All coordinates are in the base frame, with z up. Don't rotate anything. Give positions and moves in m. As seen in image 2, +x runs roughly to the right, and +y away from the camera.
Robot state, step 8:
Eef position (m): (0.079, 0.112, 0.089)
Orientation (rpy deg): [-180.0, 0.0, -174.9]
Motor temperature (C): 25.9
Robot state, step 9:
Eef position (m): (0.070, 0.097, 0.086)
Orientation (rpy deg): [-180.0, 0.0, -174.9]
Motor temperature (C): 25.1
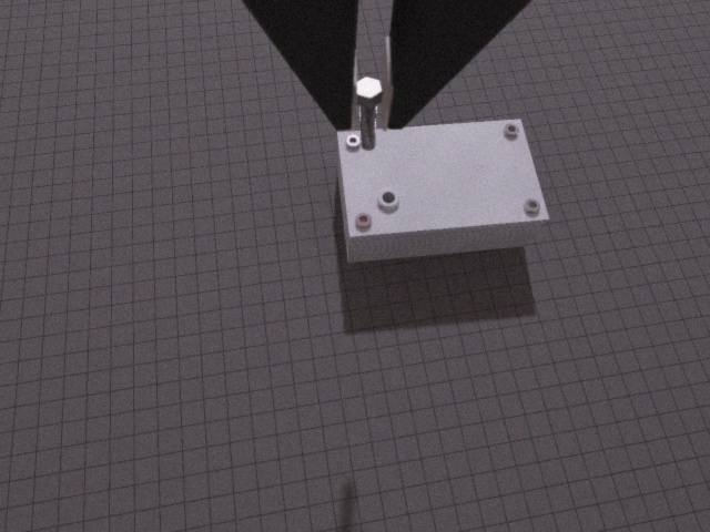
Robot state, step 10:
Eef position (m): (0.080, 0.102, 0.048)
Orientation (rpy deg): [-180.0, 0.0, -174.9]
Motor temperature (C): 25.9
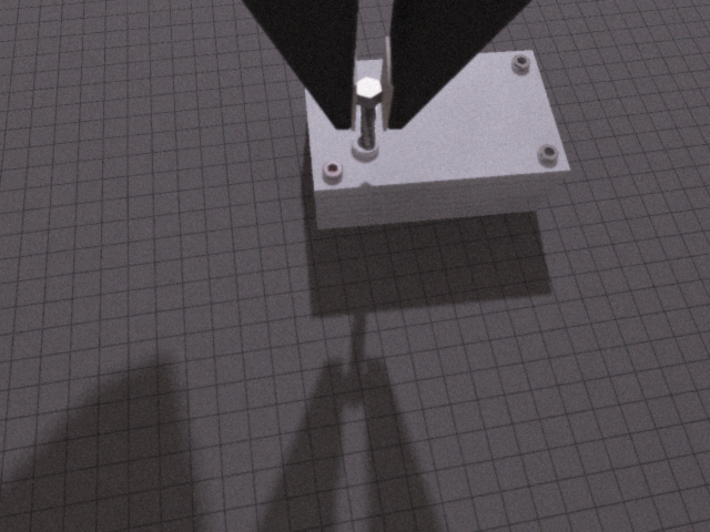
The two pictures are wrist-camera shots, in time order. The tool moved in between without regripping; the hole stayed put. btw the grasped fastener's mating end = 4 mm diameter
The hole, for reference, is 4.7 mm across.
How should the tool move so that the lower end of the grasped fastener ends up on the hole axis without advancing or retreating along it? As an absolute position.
(0.079, 0.107, 0.048)
